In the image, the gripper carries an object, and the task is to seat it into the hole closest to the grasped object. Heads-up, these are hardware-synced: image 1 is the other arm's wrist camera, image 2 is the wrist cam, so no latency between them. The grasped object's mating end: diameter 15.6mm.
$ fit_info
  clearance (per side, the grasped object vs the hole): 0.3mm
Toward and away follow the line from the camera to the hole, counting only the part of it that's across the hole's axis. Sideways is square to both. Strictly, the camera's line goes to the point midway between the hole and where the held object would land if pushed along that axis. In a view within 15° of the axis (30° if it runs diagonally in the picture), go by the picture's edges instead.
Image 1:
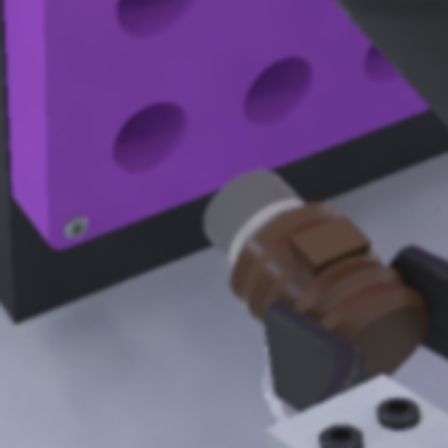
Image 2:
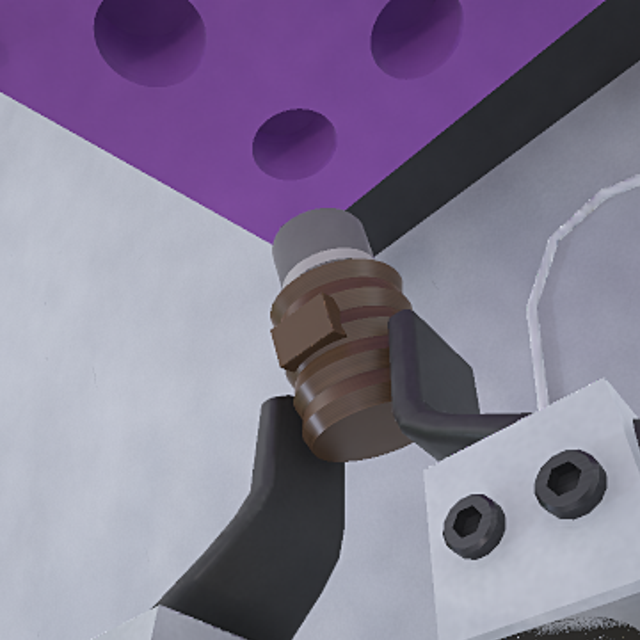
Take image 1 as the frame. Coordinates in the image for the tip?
(240, 204)
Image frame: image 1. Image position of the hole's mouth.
(150, 138)
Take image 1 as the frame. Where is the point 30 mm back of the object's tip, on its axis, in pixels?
(352, 328)
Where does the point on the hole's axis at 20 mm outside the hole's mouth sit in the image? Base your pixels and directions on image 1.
(210, 202)
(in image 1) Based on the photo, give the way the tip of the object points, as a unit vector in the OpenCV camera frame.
[-0.45, -0.61, 0.65]
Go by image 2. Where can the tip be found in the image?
(317, 240)
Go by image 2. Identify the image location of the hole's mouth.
(295, 146)
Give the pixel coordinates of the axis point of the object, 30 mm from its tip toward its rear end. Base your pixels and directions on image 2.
(368, 399)
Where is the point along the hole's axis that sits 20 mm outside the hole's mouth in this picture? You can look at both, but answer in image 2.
(319, 227)
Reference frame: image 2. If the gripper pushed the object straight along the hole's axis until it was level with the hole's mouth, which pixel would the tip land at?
(285, 129)
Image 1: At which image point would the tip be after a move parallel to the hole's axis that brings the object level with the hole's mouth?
(158, 118)
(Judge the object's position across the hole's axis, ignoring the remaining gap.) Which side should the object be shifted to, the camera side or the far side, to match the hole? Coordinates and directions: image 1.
The far side, 2.6 mm.
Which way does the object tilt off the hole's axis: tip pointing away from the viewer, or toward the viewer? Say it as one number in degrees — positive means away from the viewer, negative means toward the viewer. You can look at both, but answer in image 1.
-2
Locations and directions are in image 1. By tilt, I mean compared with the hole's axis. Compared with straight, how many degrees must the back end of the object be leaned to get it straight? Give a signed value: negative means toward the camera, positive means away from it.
-2°
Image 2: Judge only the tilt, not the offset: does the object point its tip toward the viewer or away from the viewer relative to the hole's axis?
toward
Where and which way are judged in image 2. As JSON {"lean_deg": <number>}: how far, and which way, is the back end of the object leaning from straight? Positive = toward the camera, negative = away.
{"lean_deg": -2}
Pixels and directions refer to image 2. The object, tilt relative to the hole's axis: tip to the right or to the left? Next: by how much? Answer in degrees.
left, 1 deg
